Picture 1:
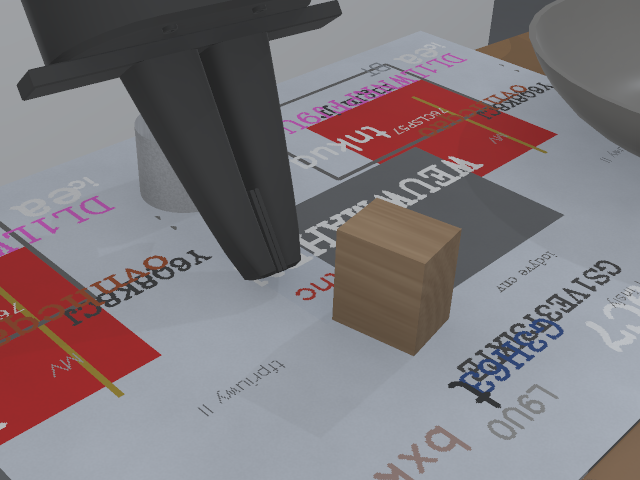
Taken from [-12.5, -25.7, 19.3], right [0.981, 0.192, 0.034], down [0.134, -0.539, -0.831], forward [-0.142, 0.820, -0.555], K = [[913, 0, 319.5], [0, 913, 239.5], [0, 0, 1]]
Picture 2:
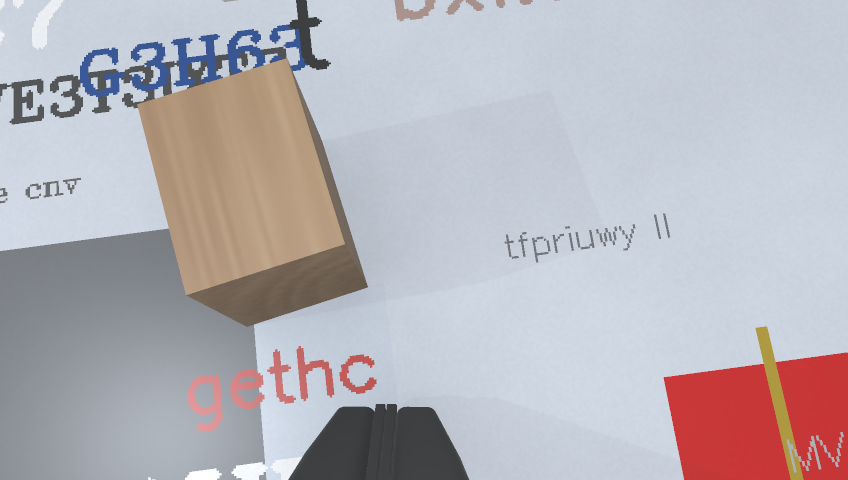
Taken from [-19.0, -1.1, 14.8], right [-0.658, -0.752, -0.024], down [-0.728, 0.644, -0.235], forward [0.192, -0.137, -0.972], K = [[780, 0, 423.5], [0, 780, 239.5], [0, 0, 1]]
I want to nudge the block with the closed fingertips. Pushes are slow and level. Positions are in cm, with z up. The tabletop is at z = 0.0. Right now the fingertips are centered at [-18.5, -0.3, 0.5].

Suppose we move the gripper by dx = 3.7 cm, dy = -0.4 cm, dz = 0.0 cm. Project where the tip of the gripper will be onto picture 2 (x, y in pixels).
[275, 268]

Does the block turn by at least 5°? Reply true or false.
true

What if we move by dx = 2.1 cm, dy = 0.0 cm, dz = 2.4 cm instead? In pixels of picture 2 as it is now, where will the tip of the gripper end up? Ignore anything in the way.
[286, 334]
